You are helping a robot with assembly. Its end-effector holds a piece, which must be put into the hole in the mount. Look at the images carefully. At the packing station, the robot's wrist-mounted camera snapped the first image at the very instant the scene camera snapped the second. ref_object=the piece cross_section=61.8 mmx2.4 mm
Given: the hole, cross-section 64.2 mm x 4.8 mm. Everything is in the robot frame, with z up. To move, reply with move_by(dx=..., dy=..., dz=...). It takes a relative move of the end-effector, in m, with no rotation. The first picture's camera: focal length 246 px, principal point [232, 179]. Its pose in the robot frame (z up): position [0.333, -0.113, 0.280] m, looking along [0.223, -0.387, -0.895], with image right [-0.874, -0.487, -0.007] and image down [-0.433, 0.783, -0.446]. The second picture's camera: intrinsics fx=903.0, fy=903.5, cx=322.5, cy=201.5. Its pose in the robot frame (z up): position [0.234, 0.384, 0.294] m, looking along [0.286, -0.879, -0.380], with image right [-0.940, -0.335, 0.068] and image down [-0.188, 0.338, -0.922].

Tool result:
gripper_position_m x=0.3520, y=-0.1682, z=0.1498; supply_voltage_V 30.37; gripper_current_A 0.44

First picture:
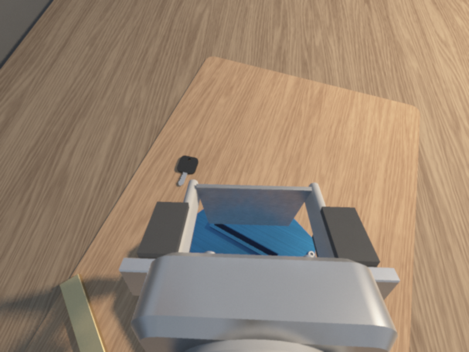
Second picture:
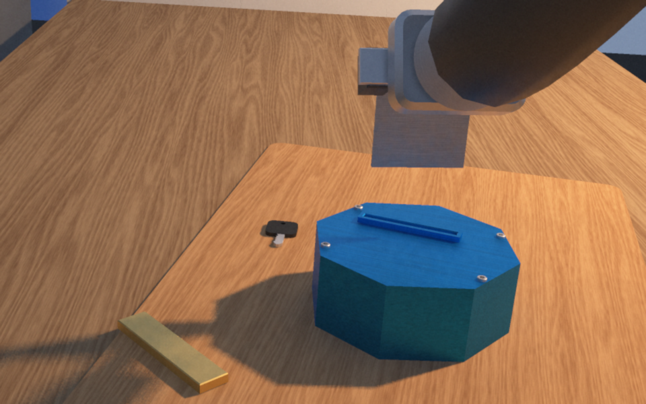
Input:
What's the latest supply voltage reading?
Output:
30.37 V
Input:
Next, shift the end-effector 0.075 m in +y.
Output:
move_by(dx=0.0000, dy=0.0750, dz=0.0000)
